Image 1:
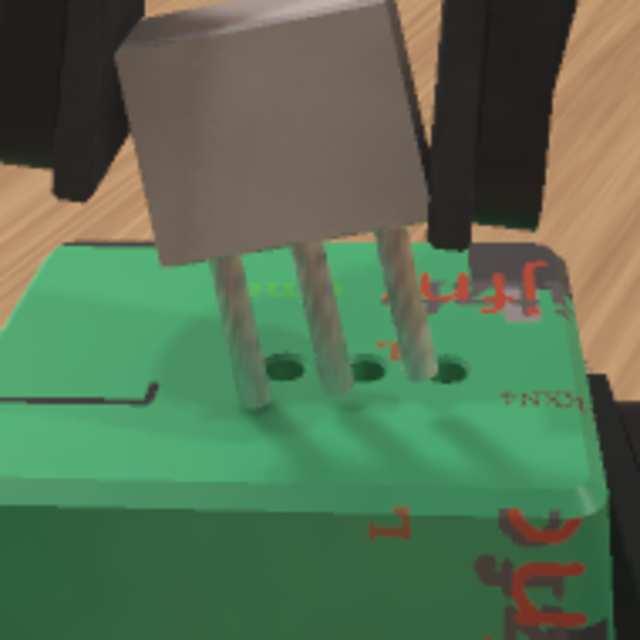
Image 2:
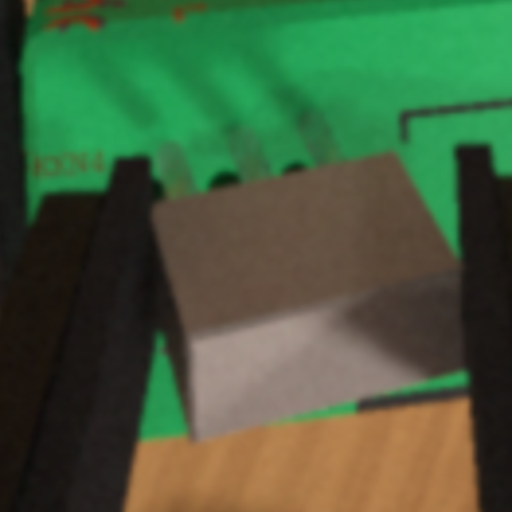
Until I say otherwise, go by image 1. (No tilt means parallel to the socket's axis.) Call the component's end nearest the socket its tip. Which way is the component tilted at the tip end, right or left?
Right
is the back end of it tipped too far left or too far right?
left
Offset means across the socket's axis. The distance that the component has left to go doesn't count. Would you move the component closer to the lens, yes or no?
No
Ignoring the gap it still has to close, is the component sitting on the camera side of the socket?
Yes
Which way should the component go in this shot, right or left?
It should go right.
